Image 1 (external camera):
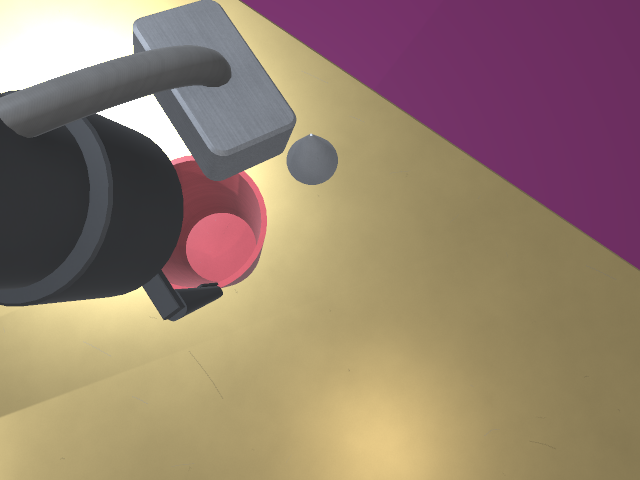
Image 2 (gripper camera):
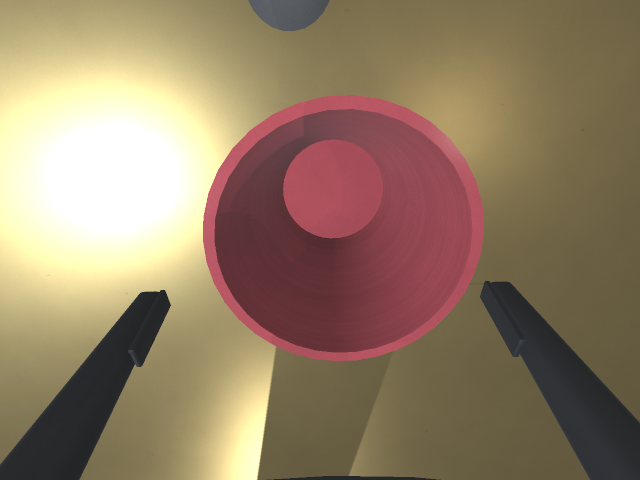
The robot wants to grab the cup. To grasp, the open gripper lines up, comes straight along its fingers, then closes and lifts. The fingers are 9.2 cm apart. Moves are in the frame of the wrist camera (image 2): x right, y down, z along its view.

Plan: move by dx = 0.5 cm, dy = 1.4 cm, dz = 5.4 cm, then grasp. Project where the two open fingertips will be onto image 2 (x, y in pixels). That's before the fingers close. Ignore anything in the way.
(231, 308) and (436, 303)

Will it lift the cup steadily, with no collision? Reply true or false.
false
